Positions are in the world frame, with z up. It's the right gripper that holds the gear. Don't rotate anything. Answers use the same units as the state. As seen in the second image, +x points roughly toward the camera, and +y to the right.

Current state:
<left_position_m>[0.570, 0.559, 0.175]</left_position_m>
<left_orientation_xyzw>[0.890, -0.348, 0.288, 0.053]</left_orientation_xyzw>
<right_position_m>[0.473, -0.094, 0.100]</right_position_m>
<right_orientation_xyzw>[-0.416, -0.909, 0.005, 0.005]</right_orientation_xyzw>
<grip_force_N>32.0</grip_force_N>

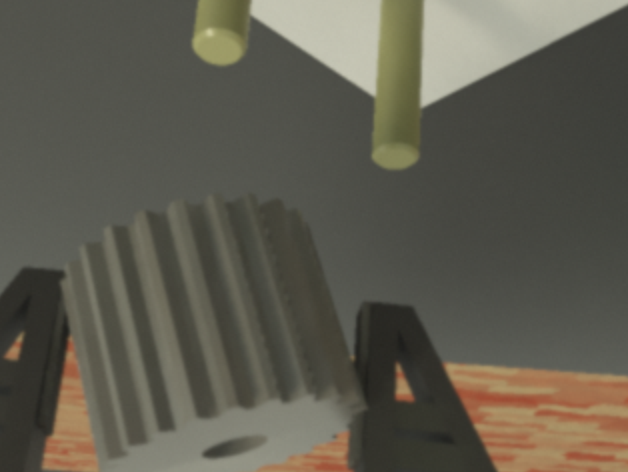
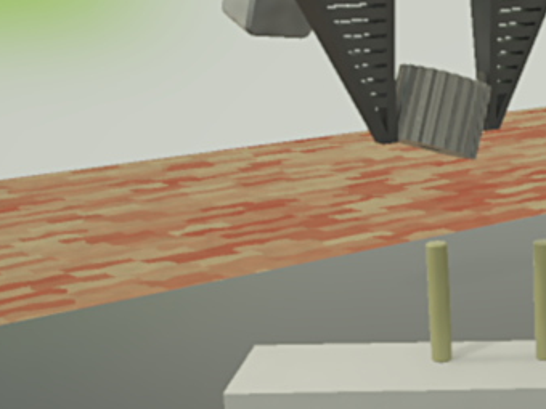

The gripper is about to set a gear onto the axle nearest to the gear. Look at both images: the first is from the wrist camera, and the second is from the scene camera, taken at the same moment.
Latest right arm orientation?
[-0.416, -0.909, 0.005, 0.005]
